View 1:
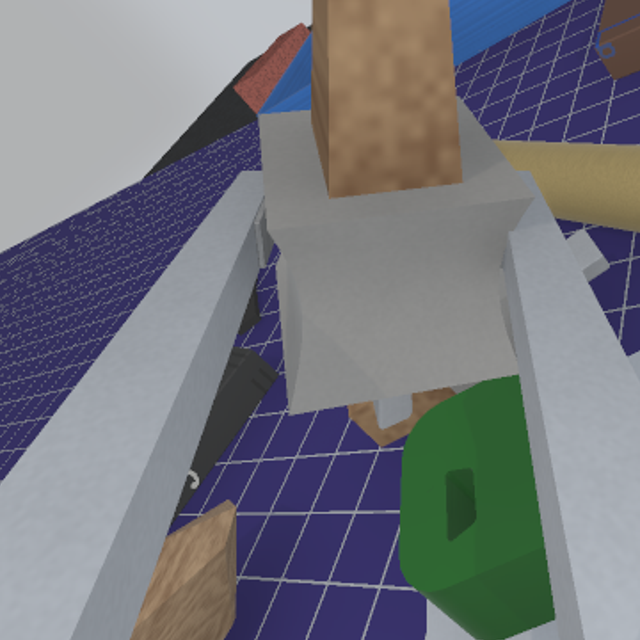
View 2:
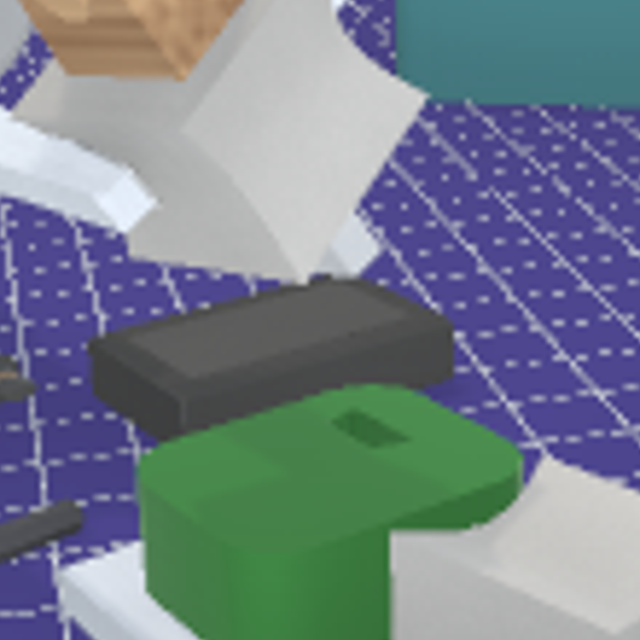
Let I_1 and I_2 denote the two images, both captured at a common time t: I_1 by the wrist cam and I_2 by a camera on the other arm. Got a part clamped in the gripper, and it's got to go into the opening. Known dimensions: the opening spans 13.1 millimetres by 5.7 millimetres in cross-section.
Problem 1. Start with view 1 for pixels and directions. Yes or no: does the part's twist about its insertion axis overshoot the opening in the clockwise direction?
No
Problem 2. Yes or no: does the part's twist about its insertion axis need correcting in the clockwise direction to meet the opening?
Yes
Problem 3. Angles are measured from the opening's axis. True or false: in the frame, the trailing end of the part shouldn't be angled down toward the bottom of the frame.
False
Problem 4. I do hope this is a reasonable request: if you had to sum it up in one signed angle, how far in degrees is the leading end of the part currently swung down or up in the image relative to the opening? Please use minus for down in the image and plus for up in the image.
-29.1°
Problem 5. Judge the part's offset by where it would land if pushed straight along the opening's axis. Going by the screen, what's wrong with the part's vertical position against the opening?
It's high
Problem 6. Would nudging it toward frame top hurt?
Yes
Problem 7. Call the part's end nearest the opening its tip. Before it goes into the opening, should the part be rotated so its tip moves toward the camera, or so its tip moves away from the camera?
It should be rotated so its tip moves toward the camera.
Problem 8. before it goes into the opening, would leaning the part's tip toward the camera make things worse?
no
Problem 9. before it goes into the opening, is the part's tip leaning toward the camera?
no
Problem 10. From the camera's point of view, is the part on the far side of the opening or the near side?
The near side
